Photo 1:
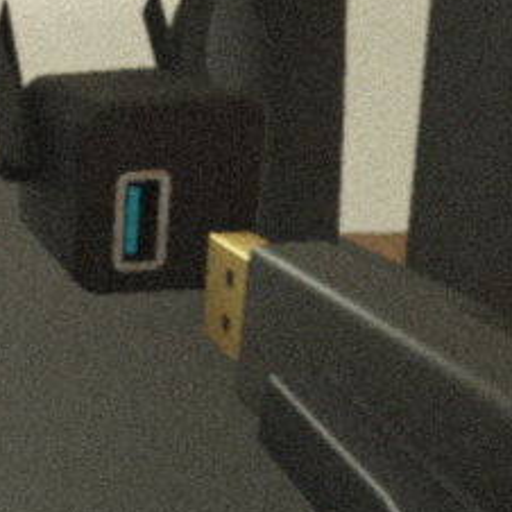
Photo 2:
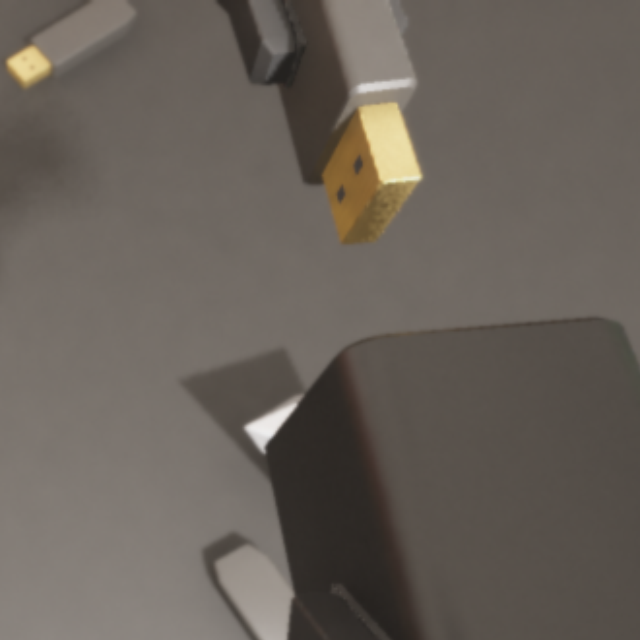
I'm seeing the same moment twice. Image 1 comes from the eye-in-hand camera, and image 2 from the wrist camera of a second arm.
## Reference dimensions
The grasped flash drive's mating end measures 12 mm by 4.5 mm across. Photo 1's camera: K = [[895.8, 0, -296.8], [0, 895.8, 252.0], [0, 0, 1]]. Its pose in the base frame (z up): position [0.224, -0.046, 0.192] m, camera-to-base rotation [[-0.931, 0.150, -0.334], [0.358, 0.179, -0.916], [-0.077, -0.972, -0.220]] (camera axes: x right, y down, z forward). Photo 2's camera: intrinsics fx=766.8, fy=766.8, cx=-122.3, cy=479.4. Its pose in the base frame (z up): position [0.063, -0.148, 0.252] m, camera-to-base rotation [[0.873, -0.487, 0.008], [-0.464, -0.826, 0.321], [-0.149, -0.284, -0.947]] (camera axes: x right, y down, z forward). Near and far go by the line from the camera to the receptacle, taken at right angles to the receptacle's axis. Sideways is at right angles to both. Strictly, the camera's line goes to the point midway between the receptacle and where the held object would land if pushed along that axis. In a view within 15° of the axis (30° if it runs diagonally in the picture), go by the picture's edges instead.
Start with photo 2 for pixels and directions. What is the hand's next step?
It's lined up and straight, so guide it straight in.

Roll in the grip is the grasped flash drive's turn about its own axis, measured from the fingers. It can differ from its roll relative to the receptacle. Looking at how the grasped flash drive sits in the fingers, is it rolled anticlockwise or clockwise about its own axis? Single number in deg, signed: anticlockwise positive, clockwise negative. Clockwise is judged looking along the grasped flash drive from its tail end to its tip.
0

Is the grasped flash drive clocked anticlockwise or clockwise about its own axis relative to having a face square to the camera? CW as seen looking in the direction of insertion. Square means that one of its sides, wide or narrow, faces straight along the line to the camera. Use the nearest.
Anticlockwise
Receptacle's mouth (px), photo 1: (141, 221)
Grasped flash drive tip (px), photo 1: (225, 282)
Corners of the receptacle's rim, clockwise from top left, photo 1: (125, 180), (161, 178), (156, 261), (121, 263)
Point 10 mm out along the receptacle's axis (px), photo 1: (168, 241)
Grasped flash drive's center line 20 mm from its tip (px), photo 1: (323, 353)
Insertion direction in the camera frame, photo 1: [0.09, -0.30, 0.95]
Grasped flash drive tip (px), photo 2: (379, 214)
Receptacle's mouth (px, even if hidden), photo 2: (435, 402)
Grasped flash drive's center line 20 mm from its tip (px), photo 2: (342, 94)
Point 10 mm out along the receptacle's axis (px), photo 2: (412, 326)
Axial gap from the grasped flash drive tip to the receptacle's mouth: 26.4 mm
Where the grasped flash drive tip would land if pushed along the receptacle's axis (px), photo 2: (435, 402)
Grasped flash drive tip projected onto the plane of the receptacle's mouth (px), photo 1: (141, 221)
